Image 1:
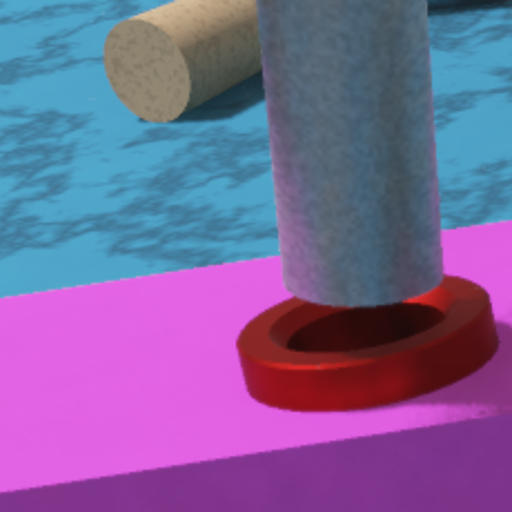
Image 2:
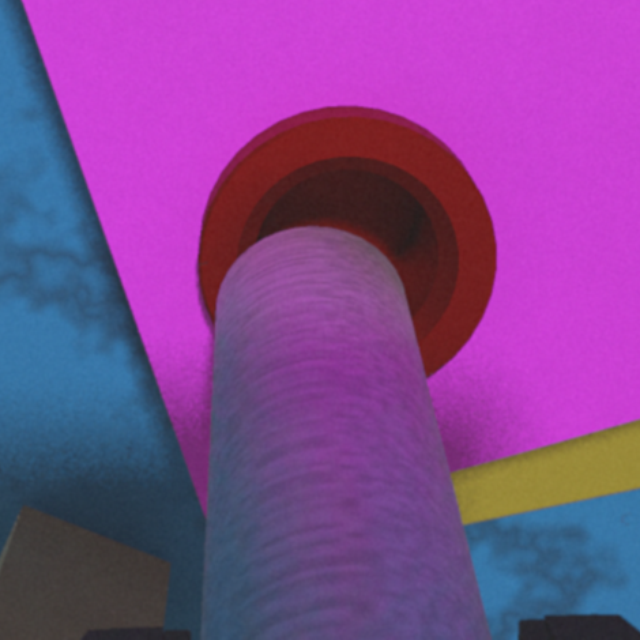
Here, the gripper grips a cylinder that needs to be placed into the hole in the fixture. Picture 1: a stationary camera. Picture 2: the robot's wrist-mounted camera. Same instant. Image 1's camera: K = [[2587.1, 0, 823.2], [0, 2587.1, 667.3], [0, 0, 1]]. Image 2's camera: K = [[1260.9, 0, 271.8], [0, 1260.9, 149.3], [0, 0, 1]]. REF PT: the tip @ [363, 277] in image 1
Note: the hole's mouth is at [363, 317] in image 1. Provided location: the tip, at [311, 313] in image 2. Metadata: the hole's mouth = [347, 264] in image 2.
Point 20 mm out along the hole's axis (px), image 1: [327, 150]
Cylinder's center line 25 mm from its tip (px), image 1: [346, 60]
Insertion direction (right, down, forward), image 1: [0.12, 0.88, 0.47]
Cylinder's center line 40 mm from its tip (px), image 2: [340, 607]
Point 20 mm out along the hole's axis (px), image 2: [365, 340]
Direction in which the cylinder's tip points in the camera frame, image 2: [-0.02, -0.36, 0.93]
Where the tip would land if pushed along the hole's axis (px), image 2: [308, 291]
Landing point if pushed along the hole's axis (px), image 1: [374, 328]
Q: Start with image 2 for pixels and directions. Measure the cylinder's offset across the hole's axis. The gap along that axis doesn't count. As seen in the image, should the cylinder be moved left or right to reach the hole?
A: Right
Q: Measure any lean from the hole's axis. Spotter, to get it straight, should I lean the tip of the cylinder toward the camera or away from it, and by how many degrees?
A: Away from the camera, 7.6°
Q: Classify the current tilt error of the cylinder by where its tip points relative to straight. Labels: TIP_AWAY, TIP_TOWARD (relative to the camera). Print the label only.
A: TIP_TOWARD
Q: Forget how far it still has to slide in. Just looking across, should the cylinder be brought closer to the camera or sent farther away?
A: closer
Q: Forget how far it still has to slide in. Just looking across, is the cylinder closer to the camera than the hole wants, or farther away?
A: farther away
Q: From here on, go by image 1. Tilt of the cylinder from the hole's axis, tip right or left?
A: Left
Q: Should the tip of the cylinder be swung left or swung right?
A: It should be swung right.
